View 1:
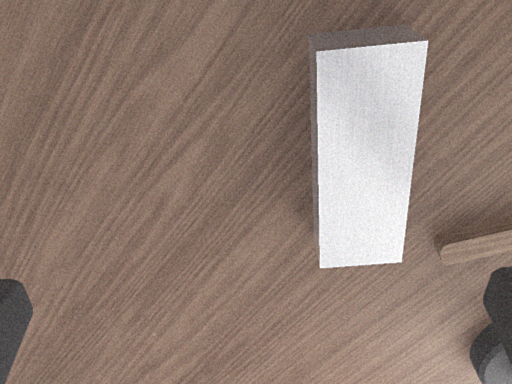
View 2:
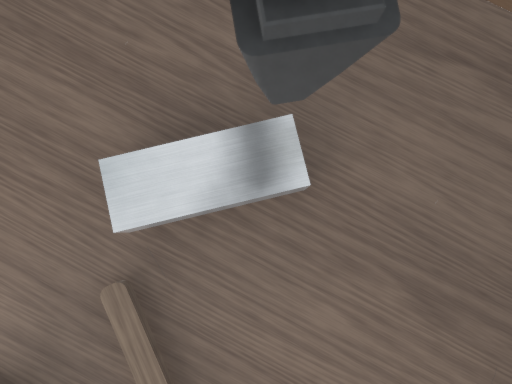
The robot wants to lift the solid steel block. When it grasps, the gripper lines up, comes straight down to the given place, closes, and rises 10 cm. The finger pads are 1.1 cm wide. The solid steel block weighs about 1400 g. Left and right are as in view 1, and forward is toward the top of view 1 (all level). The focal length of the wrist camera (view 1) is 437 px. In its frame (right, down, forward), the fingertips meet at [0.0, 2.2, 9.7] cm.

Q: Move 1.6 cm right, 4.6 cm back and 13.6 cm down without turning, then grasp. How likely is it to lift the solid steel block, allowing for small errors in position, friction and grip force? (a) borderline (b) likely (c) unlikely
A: c

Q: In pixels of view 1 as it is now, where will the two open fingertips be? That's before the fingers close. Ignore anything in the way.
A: [188, 166] and [376, 162]

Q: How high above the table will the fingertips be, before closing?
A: 1.4 cm

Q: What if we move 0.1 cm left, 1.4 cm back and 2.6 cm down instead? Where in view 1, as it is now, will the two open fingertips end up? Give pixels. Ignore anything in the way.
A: [75, 263] and [428, 254]

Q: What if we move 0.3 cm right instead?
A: [42, 295] and [501, 284]

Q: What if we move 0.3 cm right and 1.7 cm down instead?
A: [68, 245] and [469, 236]

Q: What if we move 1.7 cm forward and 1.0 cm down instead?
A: [24, 207] and [489, 196]

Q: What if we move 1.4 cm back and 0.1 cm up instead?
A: [43, 338] and [471, 328]
